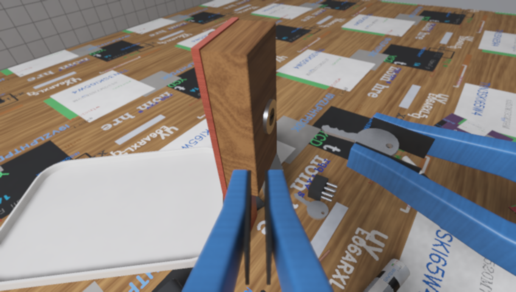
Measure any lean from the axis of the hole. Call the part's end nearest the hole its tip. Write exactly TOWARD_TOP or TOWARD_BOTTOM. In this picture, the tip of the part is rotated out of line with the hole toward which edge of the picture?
TOWARD_TOP
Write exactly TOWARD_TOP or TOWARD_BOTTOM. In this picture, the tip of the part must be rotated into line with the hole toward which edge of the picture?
TOWARD_BOTTOM
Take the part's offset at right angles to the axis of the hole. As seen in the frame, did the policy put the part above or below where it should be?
Below
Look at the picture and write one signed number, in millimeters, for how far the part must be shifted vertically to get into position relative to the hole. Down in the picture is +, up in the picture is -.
-2.0 mm
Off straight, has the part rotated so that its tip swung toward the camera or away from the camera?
Away from the camera
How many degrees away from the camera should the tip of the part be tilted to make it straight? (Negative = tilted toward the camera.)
-11.9°
